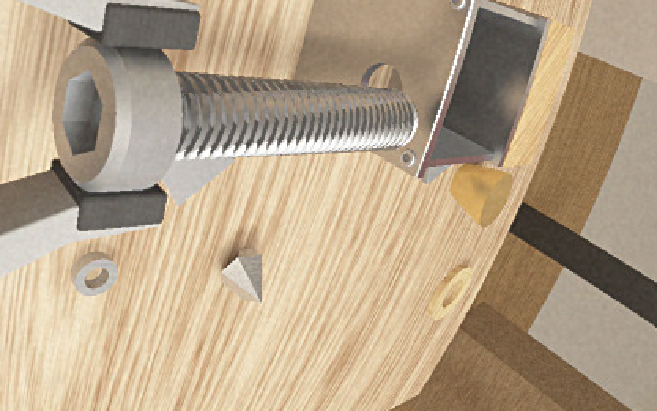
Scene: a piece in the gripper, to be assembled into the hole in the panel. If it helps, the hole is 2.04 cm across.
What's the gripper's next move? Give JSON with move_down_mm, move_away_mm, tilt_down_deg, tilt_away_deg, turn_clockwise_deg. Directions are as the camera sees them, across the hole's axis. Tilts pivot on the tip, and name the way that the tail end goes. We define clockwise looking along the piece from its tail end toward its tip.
{"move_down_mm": -9.7, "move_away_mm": 18.8, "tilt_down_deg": 0, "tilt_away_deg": 4, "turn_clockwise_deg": 0}
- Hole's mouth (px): (380, 90)
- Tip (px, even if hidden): (393, 119)
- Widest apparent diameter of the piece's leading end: 56 px
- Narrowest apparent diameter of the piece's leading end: 46 px
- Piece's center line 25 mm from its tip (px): (350, 118)
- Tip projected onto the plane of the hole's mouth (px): (421, 119)
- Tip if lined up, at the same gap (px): (351, 88)
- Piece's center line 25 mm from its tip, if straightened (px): (345, 119)
